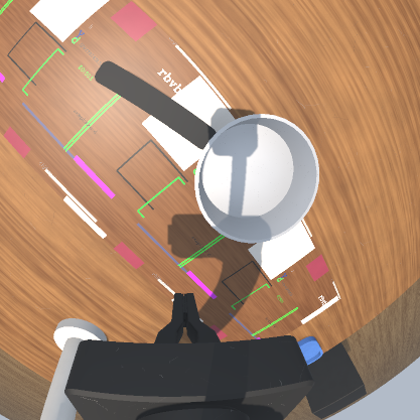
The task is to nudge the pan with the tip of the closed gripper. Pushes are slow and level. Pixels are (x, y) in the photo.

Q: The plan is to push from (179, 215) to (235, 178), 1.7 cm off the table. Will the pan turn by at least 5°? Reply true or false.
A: false
